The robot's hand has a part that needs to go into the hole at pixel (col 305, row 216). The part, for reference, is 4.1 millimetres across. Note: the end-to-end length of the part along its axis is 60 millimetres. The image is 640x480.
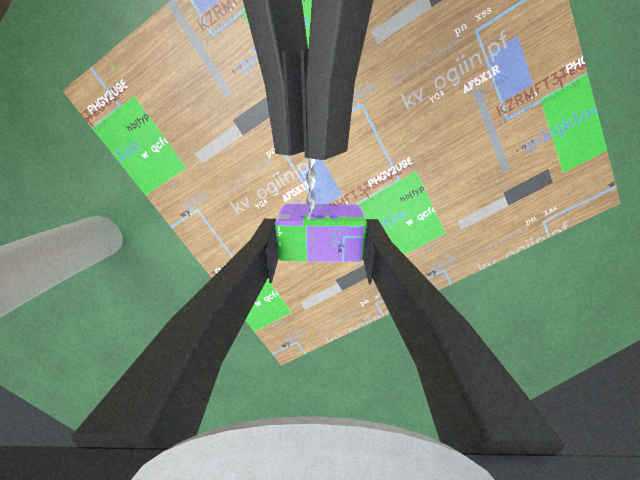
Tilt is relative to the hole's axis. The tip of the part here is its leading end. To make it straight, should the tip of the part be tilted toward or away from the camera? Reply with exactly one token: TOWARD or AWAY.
TOWARD
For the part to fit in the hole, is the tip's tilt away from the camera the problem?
Yes
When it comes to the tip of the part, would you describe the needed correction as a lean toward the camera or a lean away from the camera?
Toward
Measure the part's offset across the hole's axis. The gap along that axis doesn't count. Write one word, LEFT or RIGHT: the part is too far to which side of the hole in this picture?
RIGHT
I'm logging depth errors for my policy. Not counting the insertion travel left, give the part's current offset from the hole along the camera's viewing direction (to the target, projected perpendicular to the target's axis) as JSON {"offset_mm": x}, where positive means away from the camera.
{"offset_mm": -5.4}
